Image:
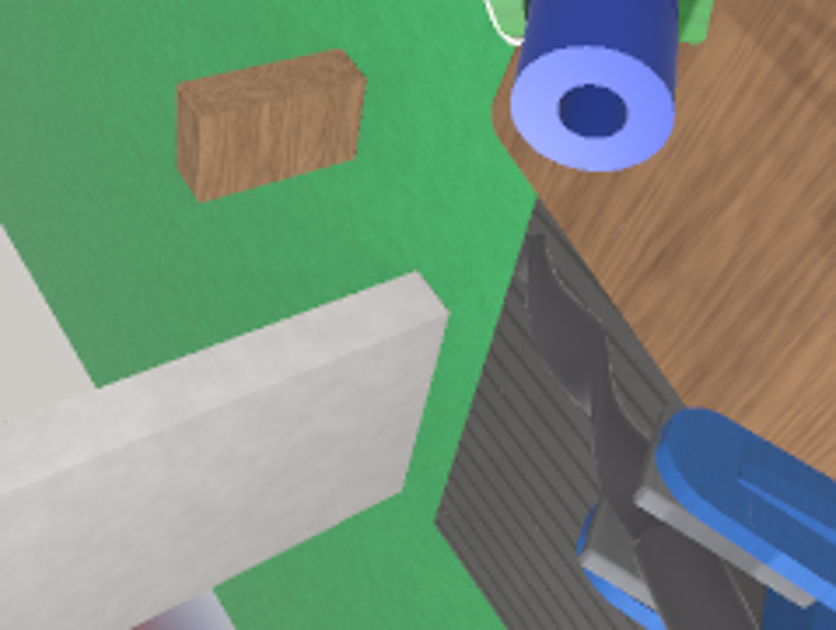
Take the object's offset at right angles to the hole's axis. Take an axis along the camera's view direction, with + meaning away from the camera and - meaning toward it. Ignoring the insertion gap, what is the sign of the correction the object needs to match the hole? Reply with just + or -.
-
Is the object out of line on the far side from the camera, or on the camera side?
On the far side from the camera, 1.2 mm.
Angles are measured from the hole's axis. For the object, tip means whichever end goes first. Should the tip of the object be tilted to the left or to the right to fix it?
The tip should be tilted to the right.
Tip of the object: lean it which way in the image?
Right
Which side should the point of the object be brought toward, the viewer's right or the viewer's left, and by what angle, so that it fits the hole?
The viewer's right, 27°
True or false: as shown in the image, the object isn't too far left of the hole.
False
